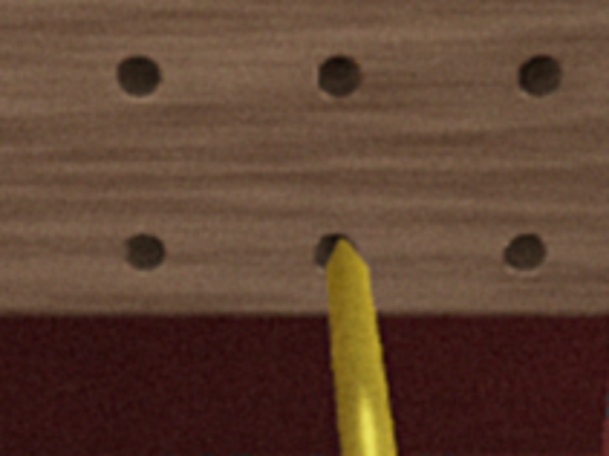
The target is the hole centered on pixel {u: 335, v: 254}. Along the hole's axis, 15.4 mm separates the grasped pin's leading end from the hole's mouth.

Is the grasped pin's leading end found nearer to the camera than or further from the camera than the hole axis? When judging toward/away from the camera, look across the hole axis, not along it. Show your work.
Tip at (342, 241), hole at (335, 254)
Gap along the axis ≈ 15.4 mm
Pushed straight in, it lands at (332, 161)
Its miss has a component of 93.0 px nearer to the camera
Scale that way ≈ 9.22 px/mm
Offset = 93.0 / 9.22 = 10.1 mm
Final answer: nearer

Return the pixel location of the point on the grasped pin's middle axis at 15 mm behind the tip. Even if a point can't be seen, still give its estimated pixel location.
(354, 340)

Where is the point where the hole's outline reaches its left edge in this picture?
(313, 257)

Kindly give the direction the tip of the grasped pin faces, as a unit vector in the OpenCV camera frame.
[0.00, -0.36, 0.93]

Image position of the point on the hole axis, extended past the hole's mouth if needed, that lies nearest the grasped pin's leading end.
(345, 343)

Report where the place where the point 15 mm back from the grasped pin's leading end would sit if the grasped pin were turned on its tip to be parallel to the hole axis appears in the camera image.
(354, 340)
